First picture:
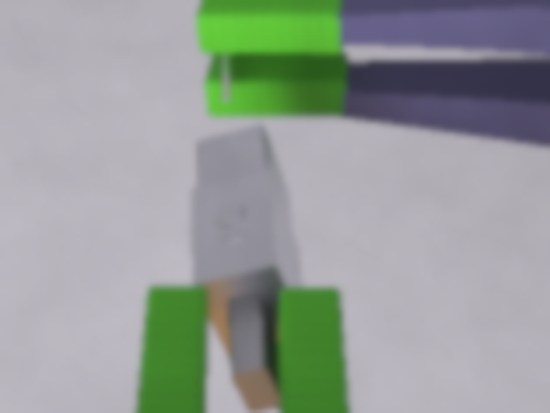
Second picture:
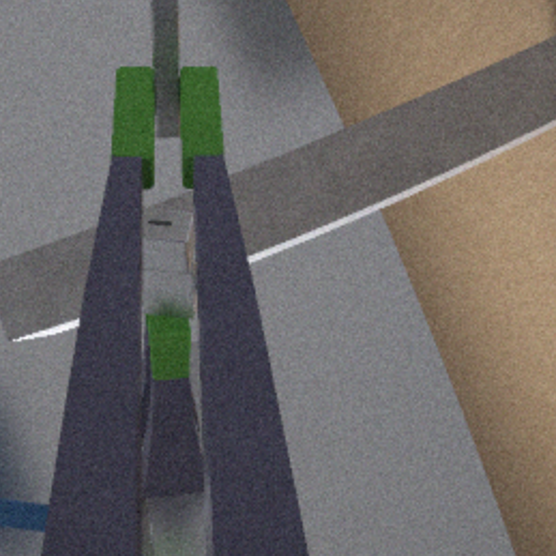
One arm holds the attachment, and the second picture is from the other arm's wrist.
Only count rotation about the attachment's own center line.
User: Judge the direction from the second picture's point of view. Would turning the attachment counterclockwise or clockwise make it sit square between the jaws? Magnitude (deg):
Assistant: 17° counterclockwise

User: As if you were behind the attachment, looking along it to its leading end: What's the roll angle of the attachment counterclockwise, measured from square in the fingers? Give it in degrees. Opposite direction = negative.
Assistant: 17

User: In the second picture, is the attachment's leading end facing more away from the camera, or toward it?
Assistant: Toward
